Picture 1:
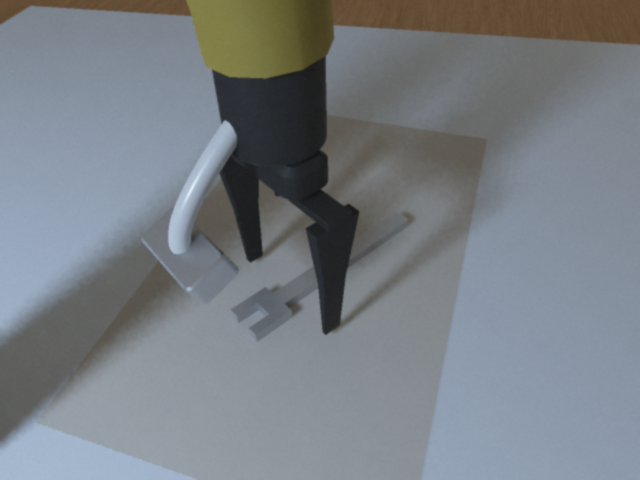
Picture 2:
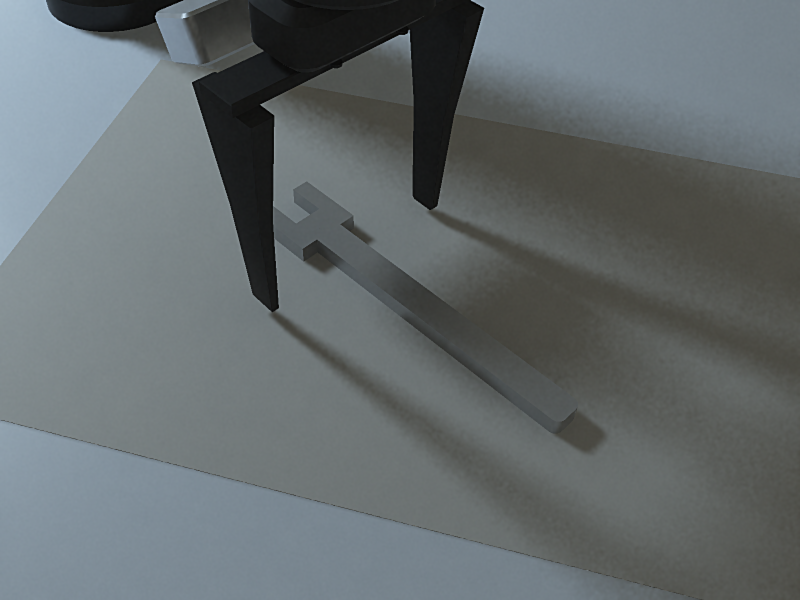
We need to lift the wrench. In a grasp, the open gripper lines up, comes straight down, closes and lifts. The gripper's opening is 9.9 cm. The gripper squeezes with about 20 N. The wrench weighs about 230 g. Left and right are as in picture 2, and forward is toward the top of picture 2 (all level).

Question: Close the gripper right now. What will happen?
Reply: It's held firmly, and lifts cleanly.
